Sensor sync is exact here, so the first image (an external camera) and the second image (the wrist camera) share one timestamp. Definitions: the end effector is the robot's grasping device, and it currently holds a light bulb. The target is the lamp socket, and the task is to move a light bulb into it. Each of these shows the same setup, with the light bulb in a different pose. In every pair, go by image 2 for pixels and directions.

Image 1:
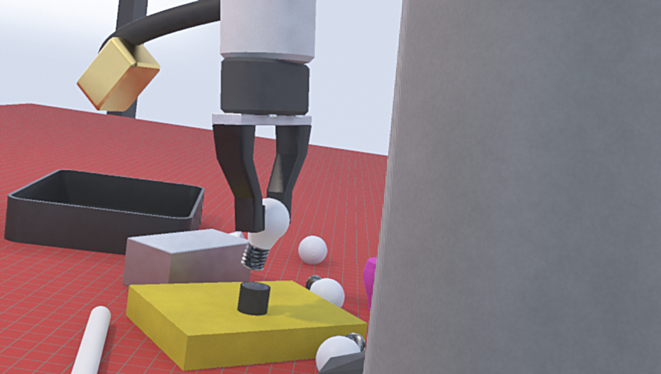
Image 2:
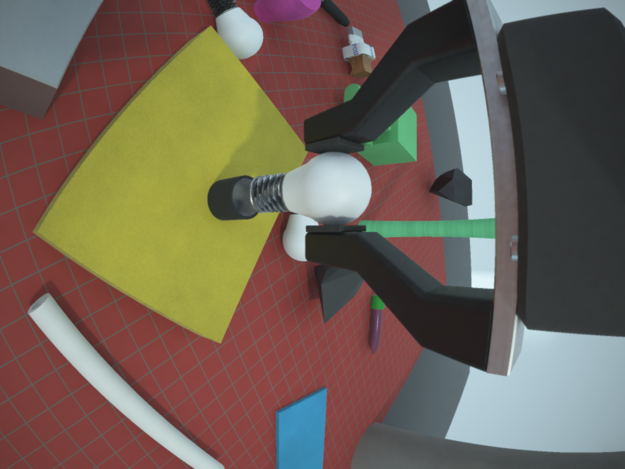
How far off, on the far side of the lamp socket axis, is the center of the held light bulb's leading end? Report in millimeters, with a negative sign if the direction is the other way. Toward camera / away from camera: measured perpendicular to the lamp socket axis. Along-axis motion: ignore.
-4
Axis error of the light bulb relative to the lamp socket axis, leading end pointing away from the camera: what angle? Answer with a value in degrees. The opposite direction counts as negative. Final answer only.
-12
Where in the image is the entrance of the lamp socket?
(246, 197)

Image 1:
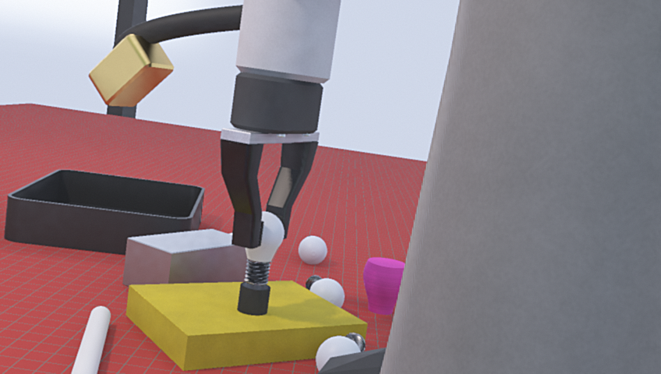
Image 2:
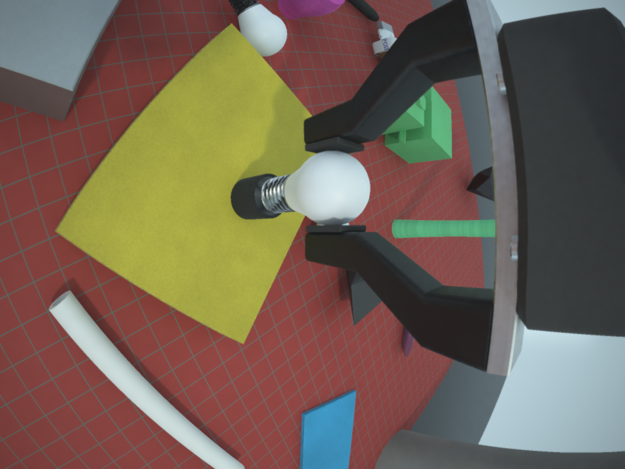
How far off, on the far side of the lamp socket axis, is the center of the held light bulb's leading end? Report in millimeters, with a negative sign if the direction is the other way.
0
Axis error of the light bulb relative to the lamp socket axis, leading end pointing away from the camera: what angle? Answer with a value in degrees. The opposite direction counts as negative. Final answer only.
0
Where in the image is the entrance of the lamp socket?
(270, 195)

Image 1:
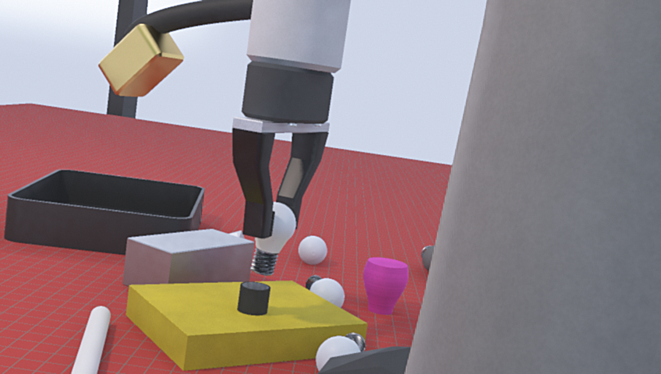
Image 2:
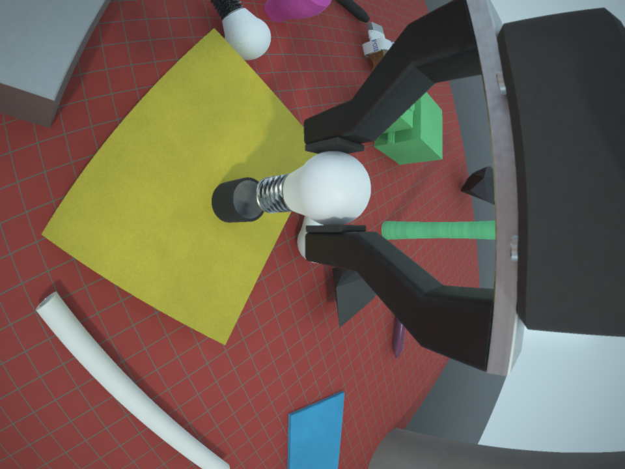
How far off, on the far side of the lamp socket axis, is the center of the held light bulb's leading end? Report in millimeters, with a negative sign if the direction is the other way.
2
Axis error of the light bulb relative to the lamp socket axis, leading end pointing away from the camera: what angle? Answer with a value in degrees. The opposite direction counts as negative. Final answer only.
-7
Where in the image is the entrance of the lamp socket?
(249, 199)

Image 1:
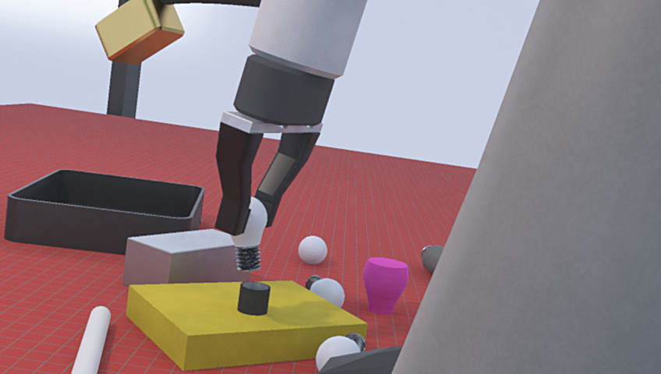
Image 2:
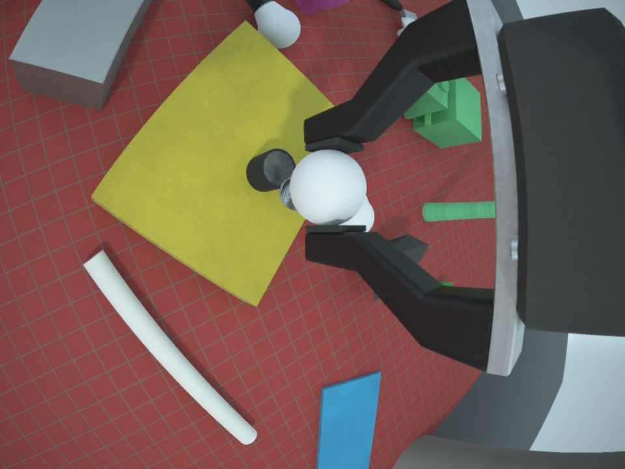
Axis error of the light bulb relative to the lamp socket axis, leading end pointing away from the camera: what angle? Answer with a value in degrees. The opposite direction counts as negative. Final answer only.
12
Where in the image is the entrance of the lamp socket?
(279, 168)

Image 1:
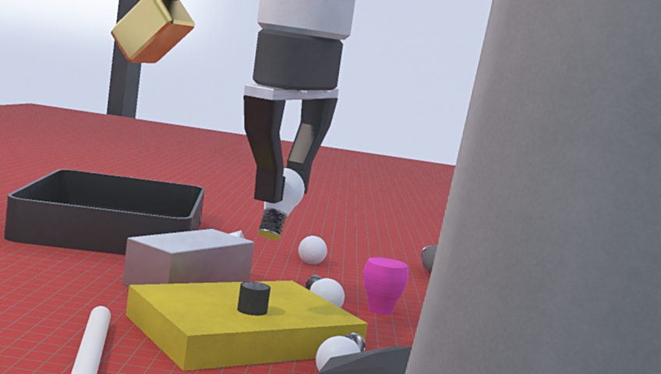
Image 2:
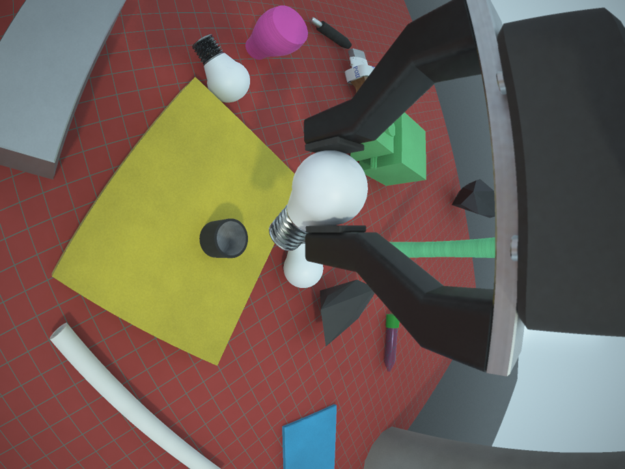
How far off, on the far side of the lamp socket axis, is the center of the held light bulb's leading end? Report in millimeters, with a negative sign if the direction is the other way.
4
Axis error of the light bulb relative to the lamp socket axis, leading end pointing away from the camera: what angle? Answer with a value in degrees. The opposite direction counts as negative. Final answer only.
2
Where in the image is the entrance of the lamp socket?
(231, 238)
